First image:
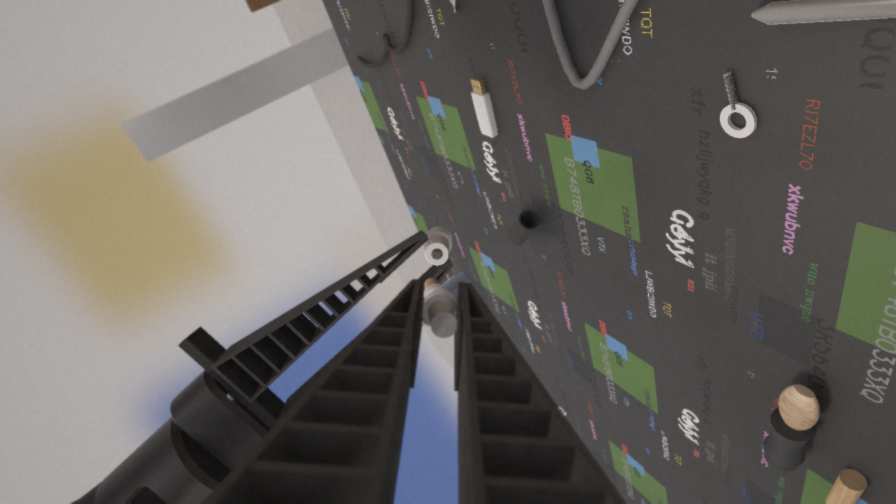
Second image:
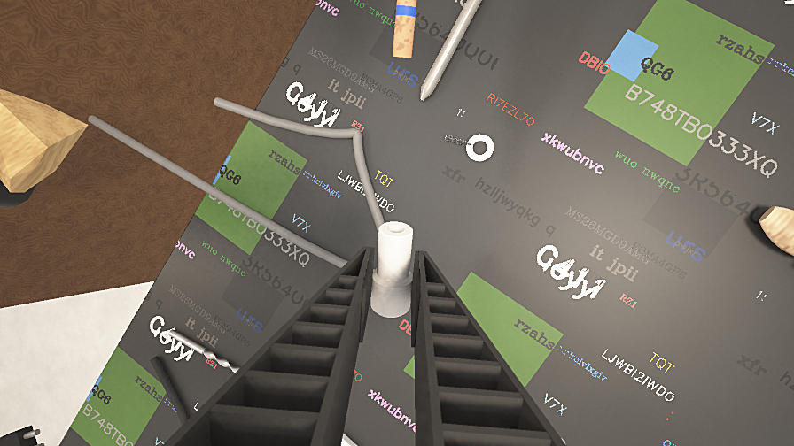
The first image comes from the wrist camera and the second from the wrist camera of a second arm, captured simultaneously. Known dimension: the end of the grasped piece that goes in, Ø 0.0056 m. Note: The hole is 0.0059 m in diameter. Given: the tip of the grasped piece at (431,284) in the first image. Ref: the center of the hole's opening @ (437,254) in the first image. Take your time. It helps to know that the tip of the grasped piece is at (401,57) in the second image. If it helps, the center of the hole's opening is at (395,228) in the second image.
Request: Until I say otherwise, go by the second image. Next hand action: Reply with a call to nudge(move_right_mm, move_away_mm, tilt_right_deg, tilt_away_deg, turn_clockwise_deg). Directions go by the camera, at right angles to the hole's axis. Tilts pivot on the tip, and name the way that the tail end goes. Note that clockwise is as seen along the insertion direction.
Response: nudge(1.8, -1.1, -1, -8, 0)
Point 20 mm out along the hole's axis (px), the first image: (435,265)
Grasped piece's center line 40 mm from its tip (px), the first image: (441,315)
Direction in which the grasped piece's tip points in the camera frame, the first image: [-0.10, -0.17, 0.98]
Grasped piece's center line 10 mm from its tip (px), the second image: (405,19)
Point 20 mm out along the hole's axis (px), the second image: (399,173)
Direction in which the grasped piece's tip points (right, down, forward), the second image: [-0.09, 0.94, 0.32]
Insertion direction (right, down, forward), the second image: [-0.06, 0.89, 0.45]
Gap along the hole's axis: 55.4 mm
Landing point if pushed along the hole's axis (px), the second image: (390,226)
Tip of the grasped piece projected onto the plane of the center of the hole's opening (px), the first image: (436,249)
